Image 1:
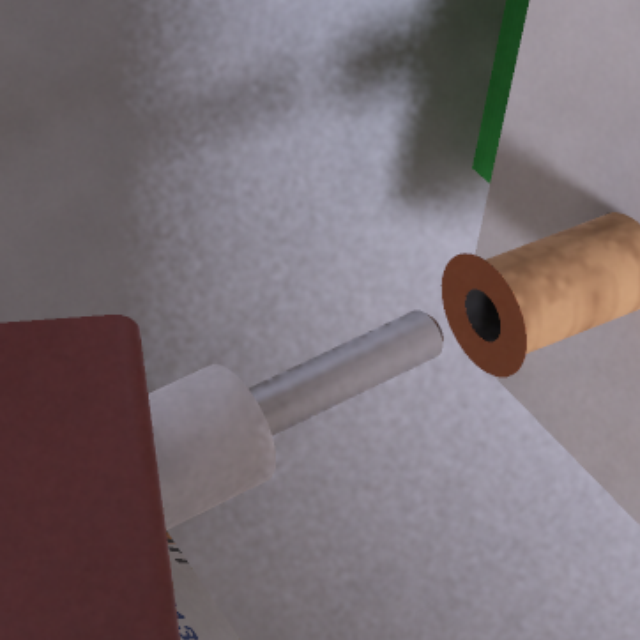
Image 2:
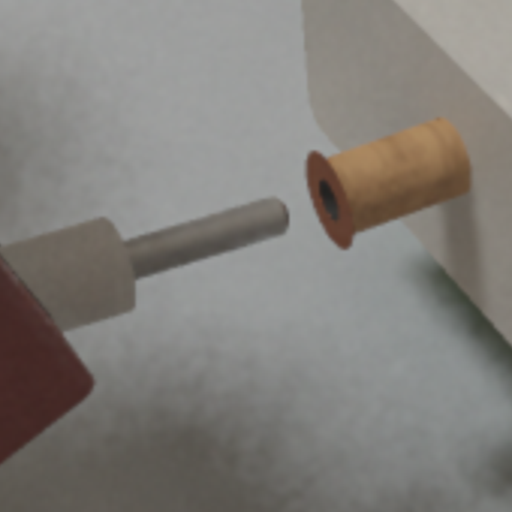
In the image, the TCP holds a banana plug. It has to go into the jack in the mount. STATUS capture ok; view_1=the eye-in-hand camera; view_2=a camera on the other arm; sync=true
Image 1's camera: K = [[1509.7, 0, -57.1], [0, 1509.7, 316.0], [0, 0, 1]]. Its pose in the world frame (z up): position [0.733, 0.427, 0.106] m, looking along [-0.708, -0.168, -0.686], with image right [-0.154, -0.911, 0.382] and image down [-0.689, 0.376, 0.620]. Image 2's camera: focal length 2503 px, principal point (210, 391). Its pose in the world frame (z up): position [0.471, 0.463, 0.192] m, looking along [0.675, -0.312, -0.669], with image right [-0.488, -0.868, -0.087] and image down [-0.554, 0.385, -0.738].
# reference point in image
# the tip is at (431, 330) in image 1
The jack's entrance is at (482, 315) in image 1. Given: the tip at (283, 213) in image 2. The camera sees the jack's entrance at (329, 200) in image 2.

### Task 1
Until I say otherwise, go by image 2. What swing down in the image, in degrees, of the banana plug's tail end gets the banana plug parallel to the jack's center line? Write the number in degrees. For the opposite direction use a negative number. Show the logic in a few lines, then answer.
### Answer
Tip at (283, 213)
20 mm back along its center line: (96, 270)
If it were straight, that would be at (96, 281)
The difference has a component of 10.3 px up in the image
At about 10.45 px/mm, that's 10.3 / 10.45 = 1.0 mm
Its tail end leans asin(1.0 / 20) = 3° that way, so its tip points down in the image
Final answer: 3

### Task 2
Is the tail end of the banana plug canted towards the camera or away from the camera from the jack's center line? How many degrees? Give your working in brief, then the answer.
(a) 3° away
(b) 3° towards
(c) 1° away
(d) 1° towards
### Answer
Tip at (283, 213)
20 mm back along its center line: (96, 270)
If it were straight, that would be at (96, 281)
The difference has a component of 3.0 px towards the camera
At about 2.44 px/mm, that's 3.0 / 2.44 = 1.2 mm
Its tail end leans asin(1.2 / 20) = 3° that way, so its tip points away from the camera
Final answer: b

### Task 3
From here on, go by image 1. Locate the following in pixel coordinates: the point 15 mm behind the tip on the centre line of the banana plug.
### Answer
(271, 406)

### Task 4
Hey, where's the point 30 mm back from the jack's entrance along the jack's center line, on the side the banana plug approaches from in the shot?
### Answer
(143, 445)

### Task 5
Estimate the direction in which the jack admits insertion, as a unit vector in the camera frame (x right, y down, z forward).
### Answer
[0.92, -0.32, 0.22]

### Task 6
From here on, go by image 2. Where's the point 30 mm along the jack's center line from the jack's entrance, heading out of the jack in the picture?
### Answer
(49, 301)

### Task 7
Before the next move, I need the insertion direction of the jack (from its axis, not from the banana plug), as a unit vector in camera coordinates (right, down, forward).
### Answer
[0.90, -0.34, 0.26]

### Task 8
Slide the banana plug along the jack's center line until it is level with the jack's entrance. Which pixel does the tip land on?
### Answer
(327, 198)

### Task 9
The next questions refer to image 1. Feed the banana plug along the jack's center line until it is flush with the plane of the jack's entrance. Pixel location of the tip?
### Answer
(483, 310)
